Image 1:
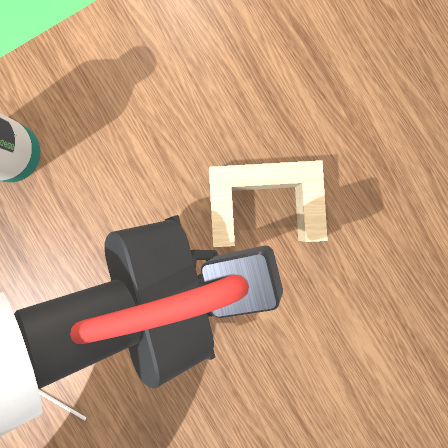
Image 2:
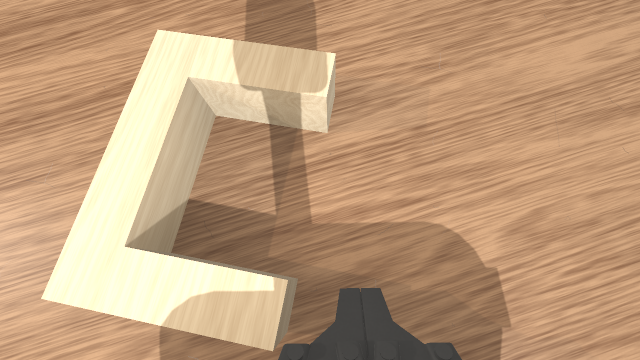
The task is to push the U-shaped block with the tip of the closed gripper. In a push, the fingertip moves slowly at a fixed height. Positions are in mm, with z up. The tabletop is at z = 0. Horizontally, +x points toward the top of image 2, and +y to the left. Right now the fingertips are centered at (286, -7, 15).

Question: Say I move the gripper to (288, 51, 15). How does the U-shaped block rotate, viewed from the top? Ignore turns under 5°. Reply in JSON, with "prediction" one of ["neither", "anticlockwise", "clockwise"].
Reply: {"prediction": "clockwise"}

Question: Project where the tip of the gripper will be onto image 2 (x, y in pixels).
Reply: (197, 291)

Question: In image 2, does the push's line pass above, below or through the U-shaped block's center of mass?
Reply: Below it

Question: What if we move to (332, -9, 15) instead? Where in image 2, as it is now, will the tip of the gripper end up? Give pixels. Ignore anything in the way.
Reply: (357, 172)

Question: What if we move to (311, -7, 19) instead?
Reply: (358, 224)
